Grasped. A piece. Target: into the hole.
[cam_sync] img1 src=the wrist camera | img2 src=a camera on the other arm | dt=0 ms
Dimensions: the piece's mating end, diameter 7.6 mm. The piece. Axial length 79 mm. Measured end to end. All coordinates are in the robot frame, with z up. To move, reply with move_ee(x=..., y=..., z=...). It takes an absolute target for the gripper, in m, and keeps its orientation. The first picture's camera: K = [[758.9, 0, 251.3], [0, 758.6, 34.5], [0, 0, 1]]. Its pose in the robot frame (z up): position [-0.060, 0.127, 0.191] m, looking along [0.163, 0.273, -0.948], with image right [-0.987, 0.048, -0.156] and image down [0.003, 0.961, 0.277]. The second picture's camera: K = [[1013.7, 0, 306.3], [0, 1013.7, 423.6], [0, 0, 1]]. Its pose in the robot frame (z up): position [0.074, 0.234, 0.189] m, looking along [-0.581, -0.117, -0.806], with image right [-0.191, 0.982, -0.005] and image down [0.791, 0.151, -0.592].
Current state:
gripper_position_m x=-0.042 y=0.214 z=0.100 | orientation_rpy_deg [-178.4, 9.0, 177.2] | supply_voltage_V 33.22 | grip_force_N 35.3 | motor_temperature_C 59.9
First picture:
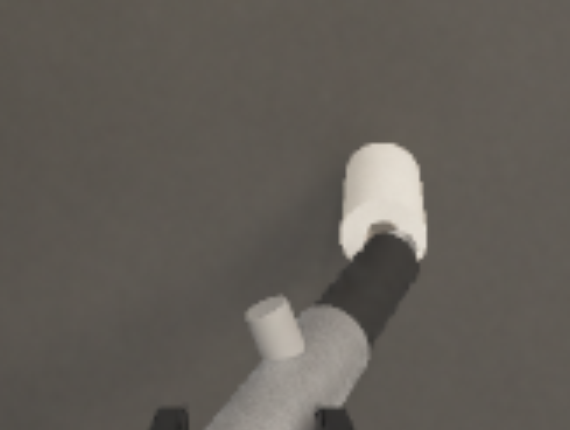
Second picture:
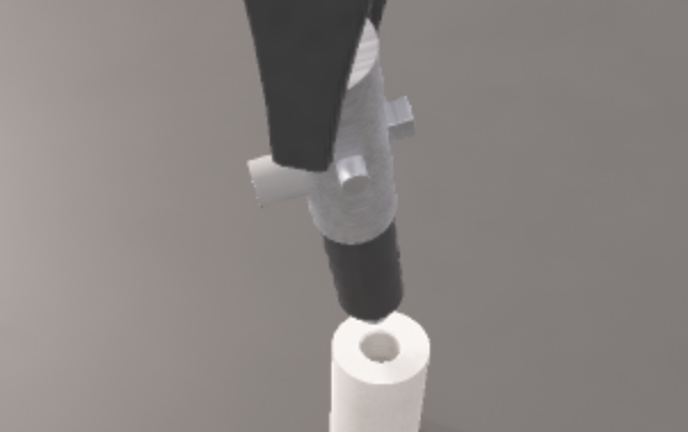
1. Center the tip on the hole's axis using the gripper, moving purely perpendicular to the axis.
move_ee(x=-0.038, y=0.216, z=0.100)
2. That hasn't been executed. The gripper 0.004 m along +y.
move_ee(x=-0.042, y=0.218, z=0.100)
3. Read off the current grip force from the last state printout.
35.3 N
